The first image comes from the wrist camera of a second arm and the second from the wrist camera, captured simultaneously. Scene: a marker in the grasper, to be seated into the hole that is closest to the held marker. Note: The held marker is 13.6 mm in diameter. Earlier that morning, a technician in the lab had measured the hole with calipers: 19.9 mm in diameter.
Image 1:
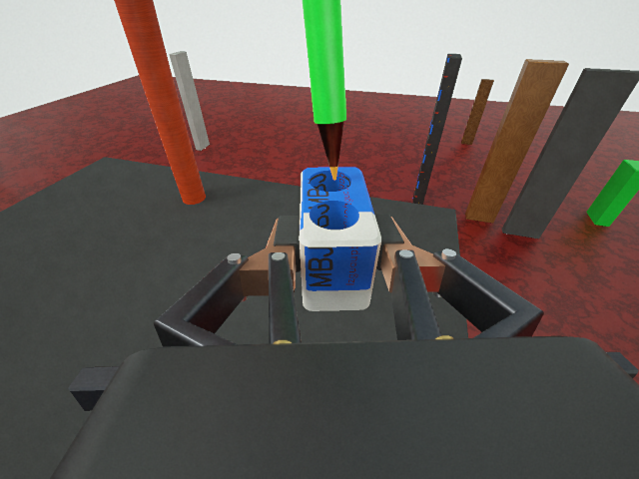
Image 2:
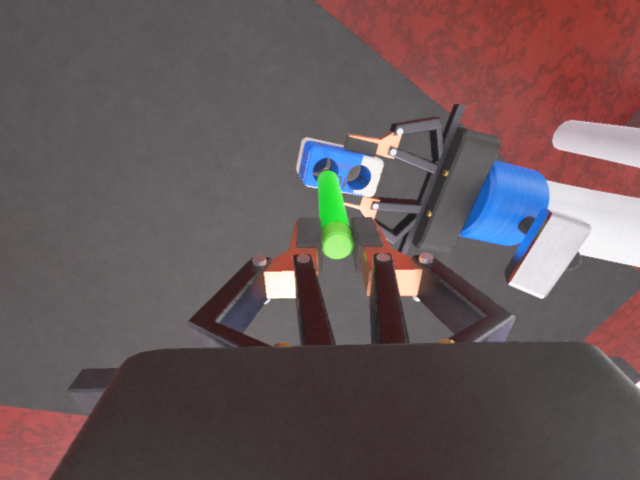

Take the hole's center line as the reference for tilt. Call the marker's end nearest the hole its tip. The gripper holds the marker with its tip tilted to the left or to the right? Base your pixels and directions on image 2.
The tip is tilted to the right.
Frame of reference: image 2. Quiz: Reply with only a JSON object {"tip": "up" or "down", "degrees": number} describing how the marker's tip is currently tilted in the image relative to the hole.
{"tip": "up", "degrees": 3.2}
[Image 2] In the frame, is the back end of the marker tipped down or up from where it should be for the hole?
down
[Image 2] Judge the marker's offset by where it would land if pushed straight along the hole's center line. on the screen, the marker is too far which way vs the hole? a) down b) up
b
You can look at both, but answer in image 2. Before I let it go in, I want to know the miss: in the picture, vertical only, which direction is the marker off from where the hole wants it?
Up
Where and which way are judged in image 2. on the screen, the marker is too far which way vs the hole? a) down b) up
b
